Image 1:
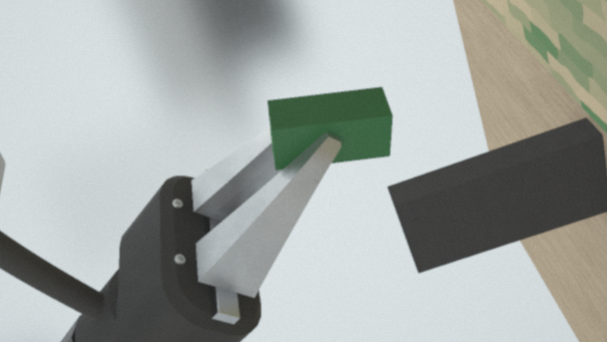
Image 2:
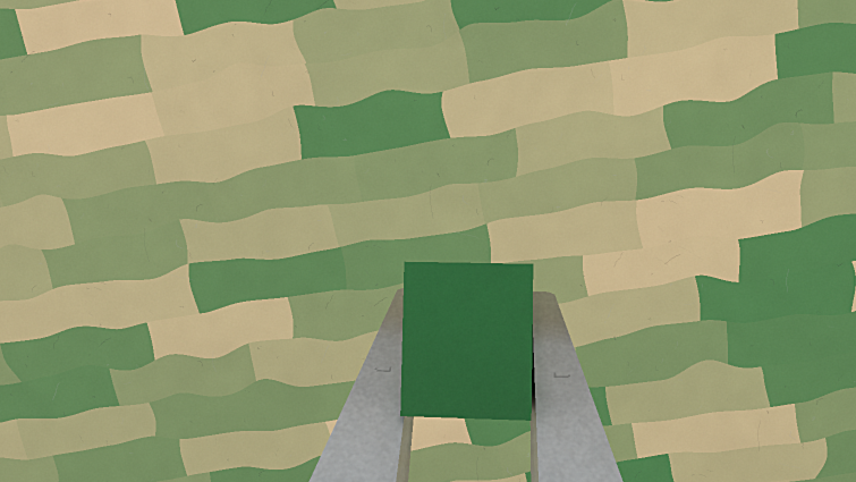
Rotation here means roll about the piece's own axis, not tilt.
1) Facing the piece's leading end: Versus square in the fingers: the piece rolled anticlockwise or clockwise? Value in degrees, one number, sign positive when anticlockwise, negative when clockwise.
-2.2
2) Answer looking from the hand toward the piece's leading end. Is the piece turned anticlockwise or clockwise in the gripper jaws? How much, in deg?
2.2° anticlockwise
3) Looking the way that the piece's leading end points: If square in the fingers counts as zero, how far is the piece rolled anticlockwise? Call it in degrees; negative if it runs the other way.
+2.2
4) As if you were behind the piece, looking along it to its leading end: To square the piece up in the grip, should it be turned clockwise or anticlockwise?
Clockwise
